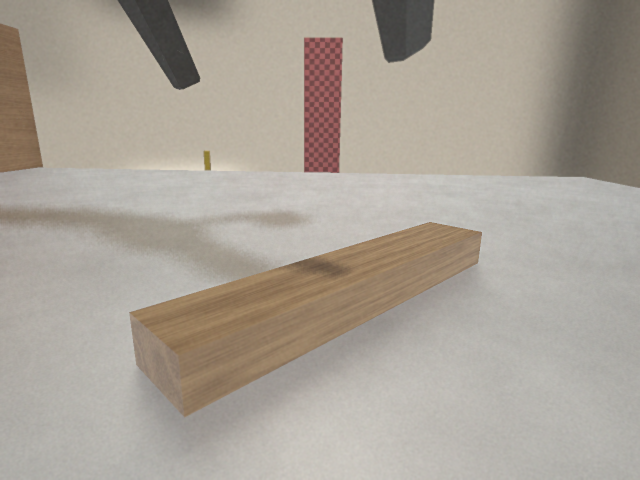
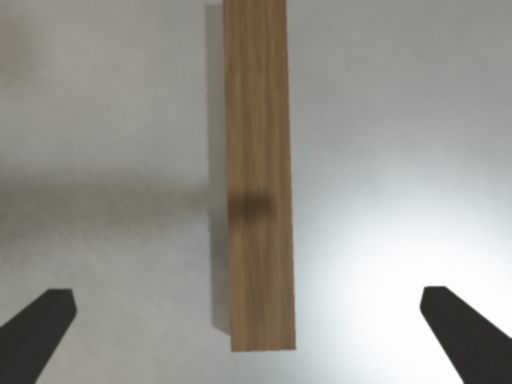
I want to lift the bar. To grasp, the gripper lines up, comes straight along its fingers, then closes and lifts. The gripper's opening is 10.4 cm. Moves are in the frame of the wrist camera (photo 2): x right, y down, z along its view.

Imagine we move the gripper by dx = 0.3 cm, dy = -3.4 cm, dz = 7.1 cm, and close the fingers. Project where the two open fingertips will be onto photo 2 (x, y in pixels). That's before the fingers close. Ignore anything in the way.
[156, 187] and [360, 186]

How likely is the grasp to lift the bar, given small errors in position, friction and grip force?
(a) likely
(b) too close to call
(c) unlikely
b
